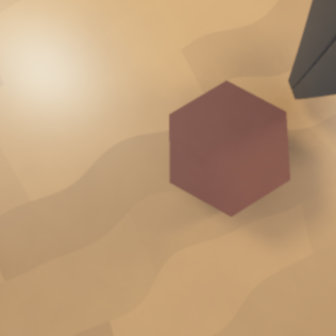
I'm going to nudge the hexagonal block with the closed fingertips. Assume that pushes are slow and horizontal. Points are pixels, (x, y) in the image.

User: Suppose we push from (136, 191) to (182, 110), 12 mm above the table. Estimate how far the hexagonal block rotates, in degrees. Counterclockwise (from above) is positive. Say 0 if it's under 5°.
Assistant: -21
